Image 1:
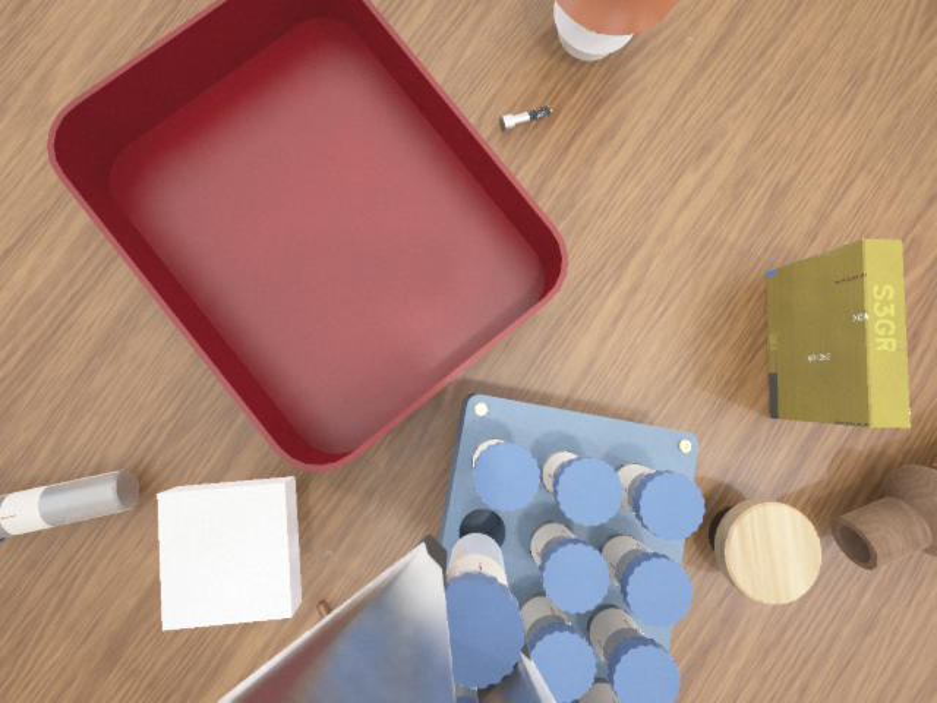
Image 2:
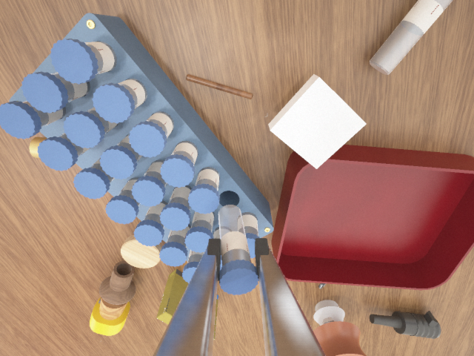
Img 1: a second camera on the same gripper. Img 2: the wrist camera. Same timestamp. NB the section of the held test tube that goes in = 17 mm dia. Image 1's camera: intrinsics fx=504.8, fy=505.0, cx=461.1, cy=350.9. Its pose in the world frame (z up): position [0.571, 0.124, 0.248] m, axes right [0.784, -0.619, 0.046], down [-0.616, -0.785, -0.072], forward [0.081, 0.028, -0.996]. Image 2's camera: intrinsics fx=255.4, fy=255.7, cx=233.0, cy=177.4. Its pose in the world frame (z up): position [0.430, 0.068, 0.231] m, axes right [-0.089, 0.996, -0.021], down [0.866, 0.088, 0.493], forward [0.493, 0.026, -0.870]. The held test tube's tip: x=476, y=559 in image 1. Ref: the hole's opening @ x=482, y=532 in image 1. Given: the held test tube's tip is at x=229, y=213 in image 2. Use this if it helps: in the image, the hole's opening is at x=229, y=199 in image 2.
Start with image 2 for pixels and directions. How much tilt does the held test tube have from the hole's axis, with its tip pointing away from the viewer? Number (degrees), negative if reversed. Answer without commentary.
1
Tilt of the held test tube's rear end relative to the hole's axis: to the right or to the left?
Right
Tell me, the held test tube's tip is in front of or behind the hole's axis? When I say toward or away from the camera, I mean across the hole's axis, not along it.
In front
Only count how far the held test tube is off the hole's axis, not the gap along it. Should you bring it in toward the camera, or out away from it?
Out away from it
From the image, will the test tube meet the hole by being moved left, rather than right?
Yes
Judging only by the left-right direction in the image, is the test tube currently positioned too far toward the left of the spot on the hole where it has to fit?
No
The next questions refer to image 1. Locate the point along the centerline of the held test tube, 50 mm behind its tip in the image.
x=474, y=614
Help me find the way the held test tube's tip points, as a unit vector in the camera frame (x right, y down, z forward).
[0.04, 0.15, 0.99]
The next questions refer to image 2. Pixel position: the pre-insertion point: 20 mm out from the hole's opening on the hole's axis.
x=228, y=214
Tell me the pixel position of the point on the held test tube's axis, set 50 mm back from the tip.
x=237, y=266
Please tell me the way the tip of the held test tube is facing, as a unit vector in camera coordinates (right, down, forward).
[-0.10, -0.49, 0.87]
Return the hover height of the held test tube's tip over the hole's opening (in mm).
24.1 mm
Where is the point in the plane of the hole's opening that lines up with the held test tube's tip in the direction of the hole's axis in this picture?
x=230, y=195
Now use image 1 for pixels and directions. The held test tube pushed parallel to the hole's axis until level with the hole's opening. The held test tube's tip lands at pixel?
x=471, y=537
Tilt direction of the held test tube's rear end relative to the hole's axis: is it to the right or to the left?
Left
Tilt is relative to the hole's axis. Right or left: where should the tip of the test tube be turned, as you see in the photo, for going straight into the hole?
left
